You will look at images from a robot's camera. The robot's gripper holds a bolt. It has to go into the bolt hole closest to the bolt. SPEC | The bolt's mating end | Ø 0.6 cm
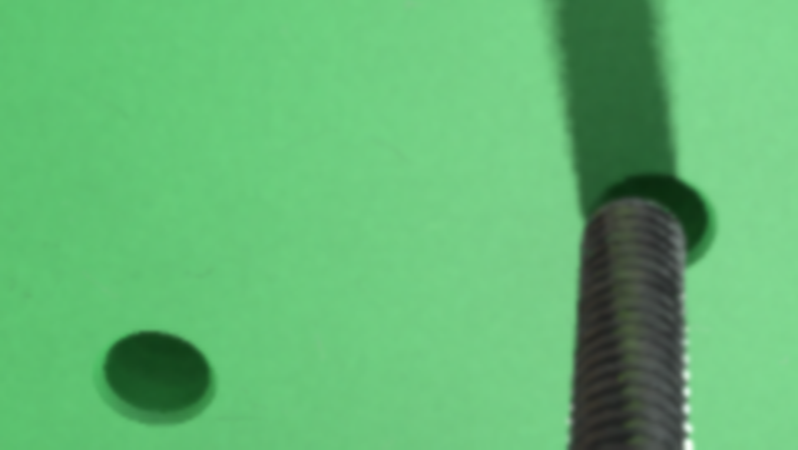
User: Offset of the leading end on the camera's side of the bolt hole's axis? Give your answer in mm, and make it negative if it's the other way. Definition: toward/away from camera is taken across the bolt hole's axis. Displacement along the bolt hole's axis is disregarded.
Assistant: +0.2
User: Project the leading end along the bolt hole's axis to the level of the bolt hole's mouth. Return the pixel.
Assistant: (632, 222)
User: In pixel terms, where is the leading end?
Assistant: (632, 238)
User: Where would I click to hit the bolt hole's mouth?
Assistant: (652, 225)
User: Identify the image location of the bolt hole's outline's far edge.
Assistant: (652, 269)
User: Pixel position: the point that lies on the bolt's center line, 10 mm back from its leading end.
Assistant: (629, 380)
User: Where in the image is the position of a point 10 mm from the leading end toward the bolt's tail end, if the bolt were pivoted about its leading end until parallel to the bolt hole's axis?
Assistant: (632, 384)
